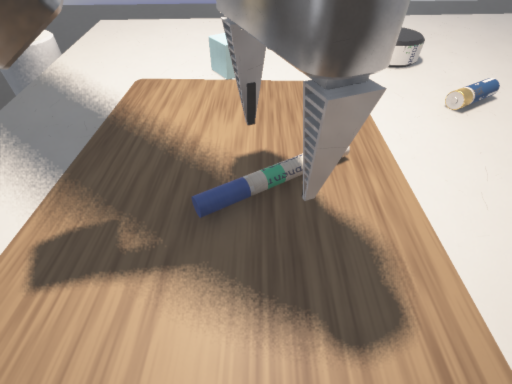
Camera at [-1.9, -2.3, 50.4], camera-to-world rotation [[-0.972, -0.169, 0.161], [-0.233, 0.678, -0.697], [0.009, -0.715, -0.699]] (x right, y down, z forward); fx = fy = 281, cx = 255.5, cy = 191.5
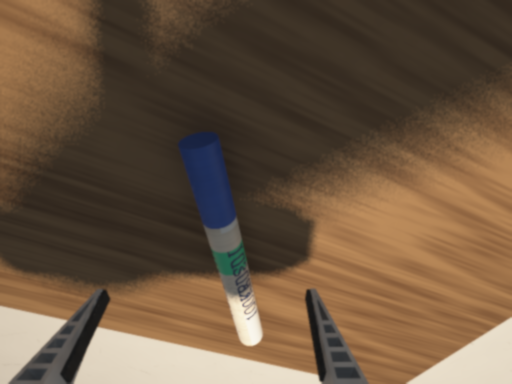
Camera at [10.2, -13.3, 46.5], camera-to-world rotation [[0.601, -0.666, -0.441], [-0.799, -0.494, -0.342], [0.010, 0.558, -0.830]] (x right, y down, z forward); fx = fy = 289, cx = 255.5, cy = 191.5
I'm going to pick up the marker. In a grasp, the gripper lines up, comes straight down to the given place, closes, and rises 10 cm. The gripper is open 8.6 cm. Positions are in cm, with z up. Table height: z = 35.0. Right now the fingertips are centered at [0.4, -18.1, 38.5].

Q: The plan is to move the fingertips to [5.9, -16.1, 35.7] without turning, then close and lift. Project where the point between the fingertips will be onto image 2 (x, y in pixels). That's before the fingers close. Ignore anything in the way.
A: [243, 149]

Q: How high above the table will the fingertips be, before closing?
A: 0.7 cm

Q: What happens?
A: It's held firmly, and lifts cleanly.

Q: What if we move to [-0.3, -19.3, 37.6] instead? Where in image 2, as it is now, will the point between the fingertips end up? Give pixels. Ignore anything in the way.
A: [223, 294]

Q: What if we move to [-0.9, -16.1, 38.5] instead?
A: [152, 291]
